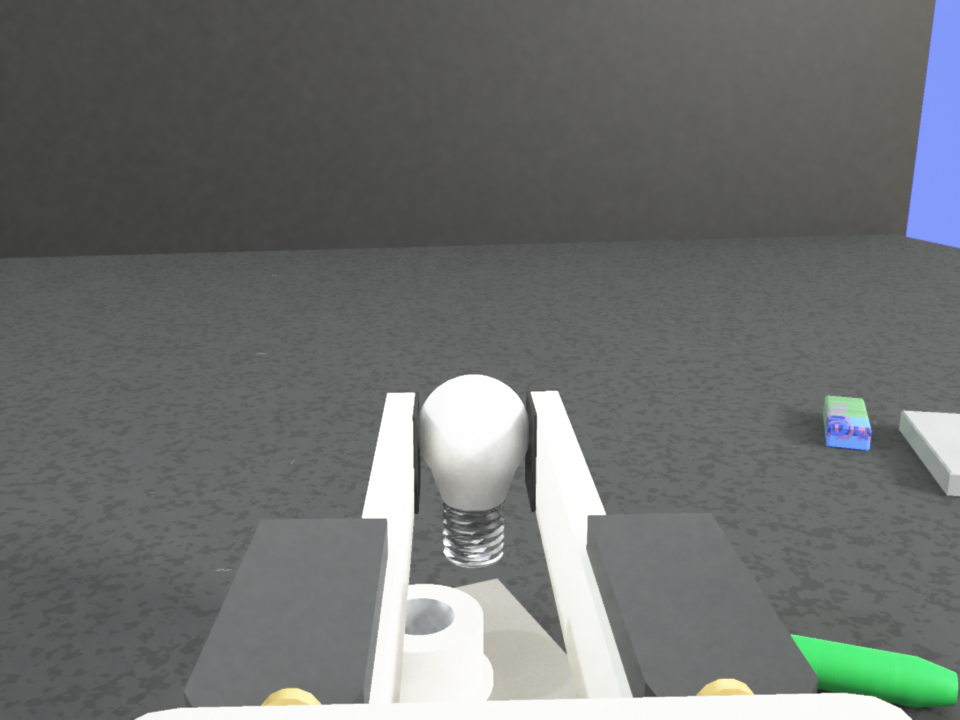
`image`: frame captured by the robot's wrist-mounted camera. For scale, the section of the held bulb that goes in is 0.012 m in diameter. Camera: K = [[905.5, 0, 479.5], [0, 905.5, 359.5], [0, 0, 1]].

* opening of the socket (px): (420, 616)
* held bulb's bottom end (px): (473, 554)
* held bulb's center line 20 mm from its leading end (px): (473, 458)
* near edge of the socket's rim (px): (419, 635)
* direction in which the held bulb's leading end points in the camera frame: [0.00, 0.96, 0.27]
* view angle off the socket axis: 59 degrees
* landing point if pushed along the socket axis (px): (473, 603)

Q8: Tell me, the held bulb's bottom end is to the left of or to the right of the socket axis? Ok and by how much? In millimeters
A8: 10.4 mm right

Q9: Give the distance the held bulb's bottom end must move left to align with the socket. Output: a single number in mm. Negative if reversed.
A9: +10.4

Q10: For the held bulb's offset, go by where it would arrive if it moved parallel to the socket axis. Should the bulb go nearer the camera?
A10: Yes

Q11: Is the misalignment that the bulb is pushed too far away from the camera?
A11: Yes

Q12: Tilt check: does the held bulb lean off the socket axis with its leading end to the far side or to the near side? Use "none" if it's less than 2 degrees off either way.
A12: none
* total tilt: 0 degrees
